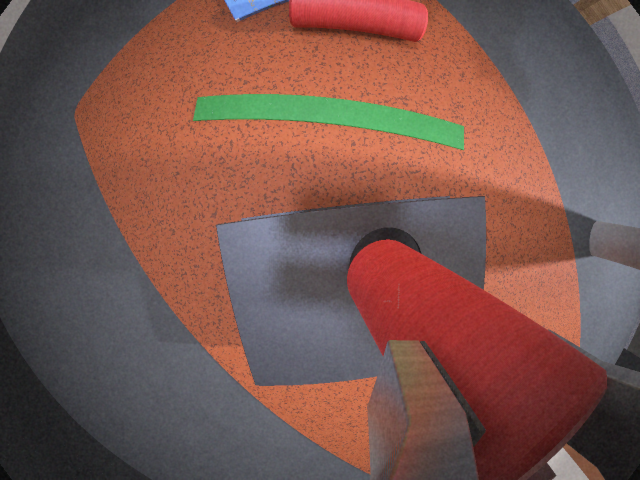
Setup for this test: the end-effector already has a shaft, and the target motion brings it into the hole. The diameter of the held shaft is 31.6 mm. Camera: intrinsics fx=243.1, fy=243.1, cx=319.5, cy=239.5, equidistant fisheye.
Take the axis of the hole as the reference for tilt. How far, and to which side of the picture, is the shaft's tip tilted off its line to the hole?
6.2° to the left

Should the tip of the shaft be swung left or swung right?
It should be swung right.

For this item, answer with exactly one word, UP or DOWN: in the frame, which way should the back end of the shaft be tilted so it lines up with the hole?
UP

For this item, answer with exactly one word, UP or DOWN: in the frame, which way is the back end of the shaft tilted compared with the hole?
DOWN

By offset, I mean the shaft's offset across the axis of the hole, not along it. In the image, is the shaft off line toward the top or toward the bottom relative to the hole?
Toward the bottom

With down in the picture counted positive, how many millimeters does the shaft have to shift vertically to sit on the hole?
-1.3 mm

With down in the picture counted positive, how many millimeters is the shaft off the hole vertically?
1.3 mm

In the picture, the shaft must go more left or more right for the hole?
More right
